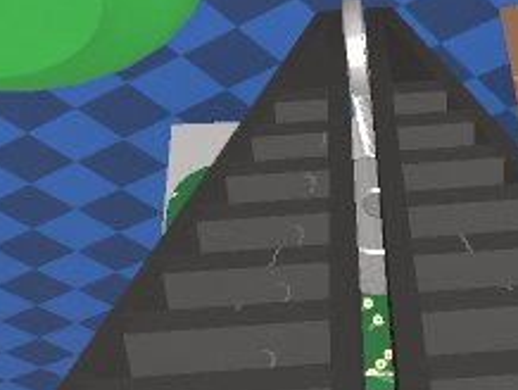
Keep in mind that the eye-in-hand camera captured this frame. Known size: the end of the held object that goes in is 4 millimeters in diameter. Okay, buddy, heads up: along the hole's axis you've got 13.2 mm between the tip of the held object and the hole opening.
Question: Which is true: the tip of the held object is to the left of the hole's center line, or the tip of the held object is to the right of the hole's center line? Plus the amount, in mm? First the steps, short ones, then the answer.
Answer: Leading end at [372, 146], hole at [377, 202]
Gap along the axis ≈ 13.2 mm
Pushed straight in, it lands at [370, 191]
Its miss has a component of 7.0 px to the left
Scale that way ≈ 6.12 px/mm
Offset = 7.0 / 6.12 = 1.1 mm
Answer: left, 1.1 mm

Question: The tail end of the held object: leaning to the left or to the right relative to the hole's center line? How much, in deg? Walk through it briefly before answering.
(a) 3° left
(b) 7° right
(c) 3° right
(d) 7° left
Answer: Leading end at [372, 146]
30 mm back along its center line: [351, 13]
If it were straight, that would be at [377, 21]
The difference has a component of 26.2 px to the left
At about 7.38 px/mm, that's 26.2 / 7.38 = 3.6 mm
Its tail end leans asin(3.6 / 30) = 7° that way, so its leading end points to the right
Answer: d

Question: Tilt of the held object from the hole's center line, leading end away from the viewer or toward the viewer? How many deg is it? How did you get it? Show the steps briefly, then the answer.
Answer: Leading end at [372, 146]
30 mm back along its center line: [351, 13]
If it were straight, that would be at [377, 21]
The difference has a component of 8.3 px away from the viewer
At about 5.68 px/mm, that's 8.3 / 5.68 = 1.5 mm
Its tail end leans asin(1.5 / 30) = 3° that way, so its leading end points toward the viewer
Answer: toward, 3°
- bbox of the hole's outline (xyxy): [363, 190, 391, 214]
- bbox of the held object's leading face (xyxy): [359, 135, 385, 157]
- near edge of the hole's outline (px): [377, 214]
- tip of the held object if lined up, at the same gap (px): [379, 157]
